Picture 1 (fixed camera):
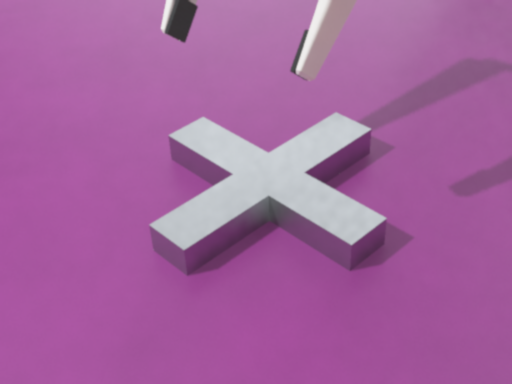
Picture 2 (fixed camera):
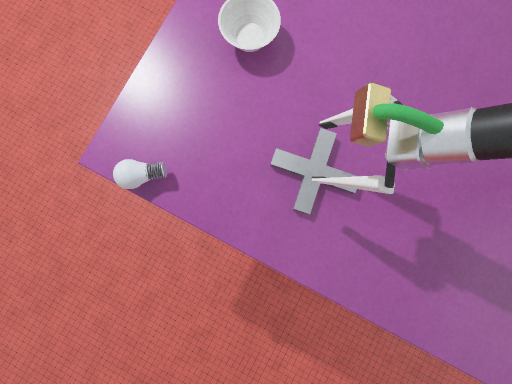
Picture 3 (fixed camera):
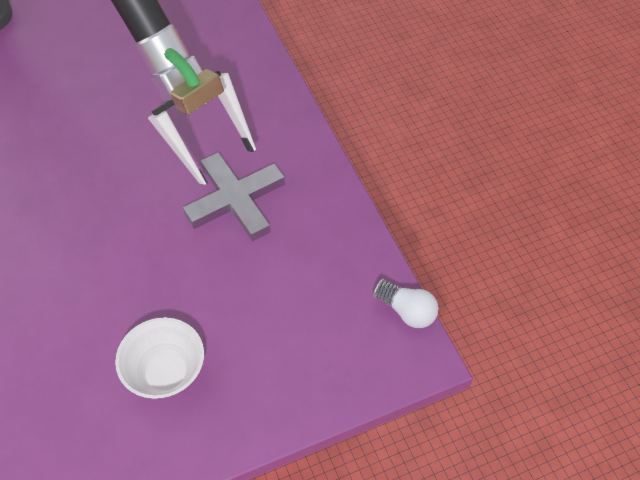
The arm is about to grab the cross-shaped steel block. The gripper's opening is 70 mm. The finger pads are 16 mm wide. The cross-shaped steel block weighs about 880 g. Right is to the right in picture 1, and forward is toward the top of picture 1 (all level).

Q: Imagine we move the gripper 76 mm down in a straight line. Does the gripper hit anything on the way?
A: Yes
